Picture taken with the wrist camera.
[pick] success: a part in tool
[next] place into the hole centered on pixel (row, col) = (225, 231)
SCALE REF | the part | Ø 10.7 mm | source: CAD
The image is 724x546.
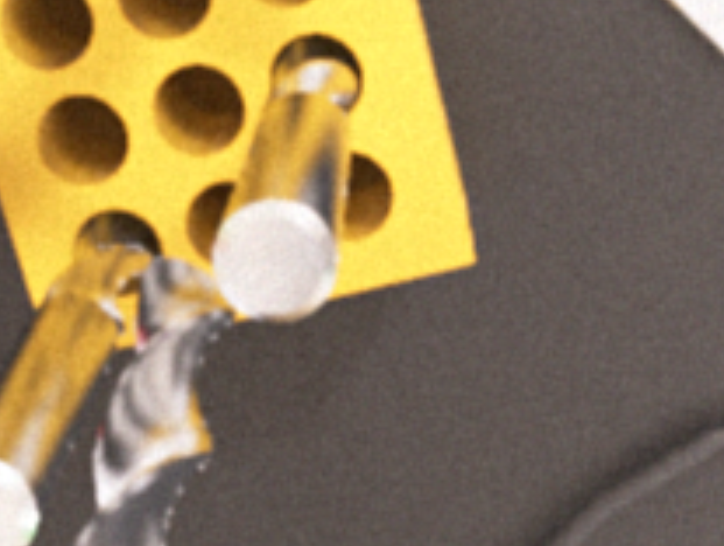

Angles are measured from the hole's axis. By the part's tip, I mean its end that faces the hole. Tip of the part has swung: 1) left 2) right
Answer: 1

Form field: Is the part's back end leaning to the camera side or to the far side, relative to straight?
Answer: The back end leans 9° to the far side.

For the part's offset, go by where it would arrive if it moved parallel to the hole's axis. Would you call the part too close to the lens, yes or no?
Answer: Yes

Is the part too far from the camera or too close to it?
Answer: Too close to the camera, by 6.2 mm.

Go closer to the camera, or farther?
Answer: Farther.
